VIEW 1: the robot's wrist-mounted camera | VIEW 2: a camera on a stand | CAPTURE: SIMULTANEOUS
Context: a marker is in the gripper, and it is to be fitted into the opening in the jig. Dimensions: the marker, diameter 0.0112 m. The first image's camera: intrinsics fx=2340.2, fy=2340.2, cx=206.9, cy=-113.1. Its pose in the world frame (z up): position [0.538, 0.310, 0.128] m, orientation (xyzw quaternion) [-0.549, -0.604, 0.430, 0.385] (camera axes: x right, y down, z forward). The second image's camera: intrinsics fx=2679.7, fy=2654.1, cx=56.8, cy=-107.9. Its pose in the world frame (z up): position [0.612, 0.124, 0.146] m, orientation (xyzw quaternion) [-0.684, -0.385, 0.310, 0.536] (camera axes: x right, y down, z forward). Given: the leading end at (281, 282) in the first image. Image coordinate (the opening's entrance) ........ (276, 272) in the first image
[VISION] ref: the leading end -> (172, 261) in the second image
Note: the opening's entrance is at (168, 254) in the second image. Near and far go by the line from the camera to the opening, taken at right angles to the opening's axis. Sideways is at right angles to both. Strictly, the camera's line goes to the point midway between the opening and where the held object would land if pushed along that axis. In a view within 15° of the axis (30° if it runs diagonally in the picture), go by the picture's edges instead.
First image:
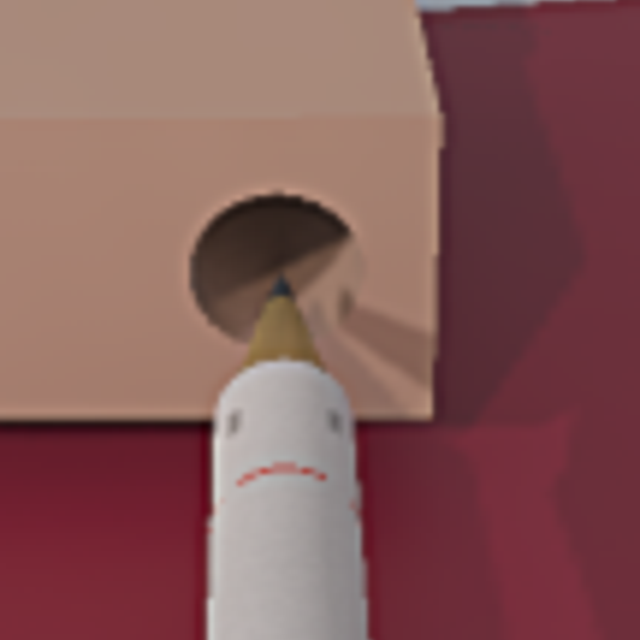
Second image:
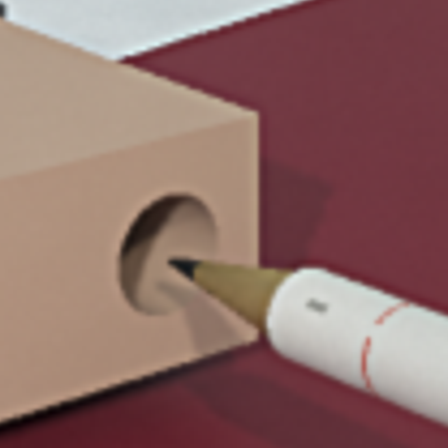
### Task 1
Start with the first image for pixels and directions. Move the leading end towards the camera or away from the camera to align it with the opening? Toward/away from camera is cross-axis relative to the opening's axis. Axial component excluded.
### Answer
Towards

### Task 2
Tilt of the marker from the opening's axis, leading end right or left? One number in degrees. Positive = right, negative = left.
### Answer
+1

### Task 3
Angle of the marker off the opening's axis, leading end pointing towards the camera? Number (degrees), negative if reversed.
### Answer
-3

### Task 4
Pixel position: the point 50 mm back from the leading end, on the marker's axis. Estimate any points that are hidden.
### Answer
(287, 594)

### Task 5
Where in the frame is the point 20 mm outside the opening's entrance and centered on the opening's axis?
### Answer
(282, 388)

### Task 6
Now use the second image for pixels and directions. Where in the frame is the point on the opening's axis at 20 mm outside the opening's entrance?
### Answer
(273, 302)

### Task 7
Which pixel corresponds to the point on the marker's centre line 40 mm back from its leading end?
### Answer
(387, 347)

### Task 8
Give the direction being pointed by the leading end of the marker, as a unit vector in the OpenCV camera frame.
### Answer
[-0.58, -0.13, 0.81]

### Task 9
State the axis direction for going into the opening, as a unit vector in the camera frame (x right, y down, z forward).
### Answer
[-0.59, -0.18, 0.78]

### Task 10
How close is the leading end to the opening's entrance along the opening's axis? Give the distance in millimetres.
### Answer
0.2 mm

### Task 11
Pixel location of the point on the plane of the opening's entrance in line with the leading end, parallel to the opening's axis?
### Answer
(171, 260)

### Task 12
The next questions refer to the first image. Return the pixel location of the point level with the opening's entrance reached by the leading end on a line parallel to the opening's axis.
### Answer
(281, 281)

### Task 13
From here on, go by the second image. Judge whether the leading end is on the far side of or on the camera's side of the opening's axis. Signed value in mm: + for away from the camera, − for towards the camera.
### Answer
+0.9

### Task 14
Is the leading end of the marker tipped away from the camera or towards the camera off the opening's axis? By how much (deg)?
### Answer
Away, 3°
